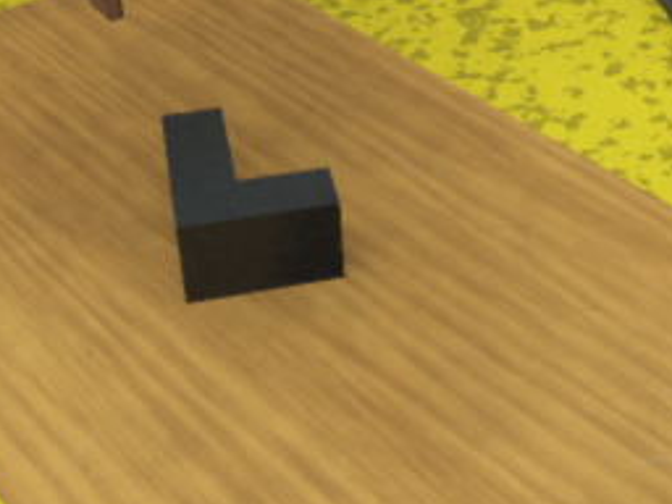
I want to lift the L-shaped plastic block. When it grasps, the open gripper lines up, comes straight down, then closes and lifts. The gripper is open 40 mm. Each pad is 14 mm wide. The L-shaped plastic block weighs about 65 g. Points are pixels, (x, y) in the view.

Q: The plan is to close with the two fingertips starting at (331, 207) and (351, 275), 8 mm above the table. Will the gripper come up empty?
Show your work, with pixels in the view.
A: Way in: clear.
The fingers overlap it by 24 mm from their tips.
Width at the pads: 21 mm
Once gripped, the pads press on it head-on.
Weight: about 65 g
Center of mass: (230, 209), 37 mm horizontally from the middle of where it's gripped
The pads can hold that.
Answer: No.
